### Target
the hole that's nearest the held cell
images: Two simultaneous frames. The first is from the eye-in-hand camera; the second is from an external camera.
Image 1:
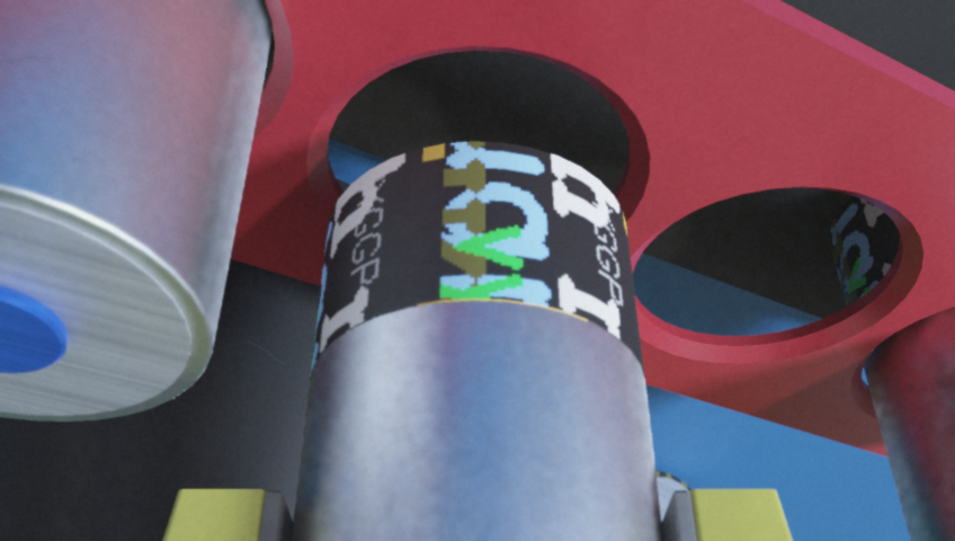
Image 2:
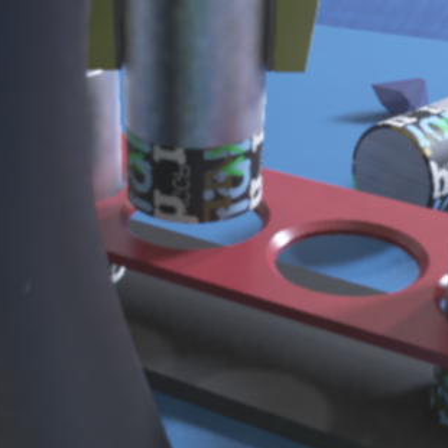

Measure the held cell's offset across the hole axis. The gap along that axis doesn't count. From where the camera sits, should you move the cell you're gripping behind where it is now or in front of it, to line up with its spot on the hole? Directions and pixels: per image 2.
Behind
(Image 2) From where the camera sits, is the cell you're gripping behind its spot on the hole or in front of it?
In front
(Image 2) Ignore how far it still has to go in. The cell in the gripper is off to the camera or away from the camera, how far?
To the camera, 3 mm.
